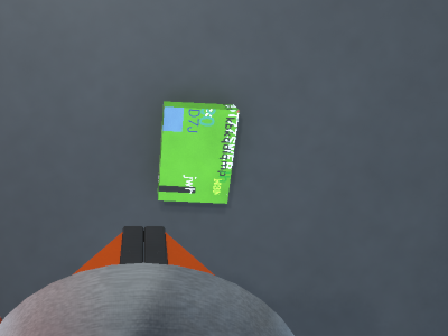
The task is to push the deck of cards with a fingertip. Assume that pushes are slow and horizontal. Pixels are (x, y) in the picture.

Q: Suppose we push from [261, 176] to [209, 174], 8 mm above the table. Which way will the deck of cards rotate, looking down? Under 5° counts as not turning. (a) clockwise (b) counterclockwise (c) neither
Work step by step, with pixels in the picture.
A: In the picture, it goes mostly left.
The center of mass is at [195, 153].
The push's line passes below the center of mass.
Pushing left, below the center of mass, turns it clockwise.
Answer: a
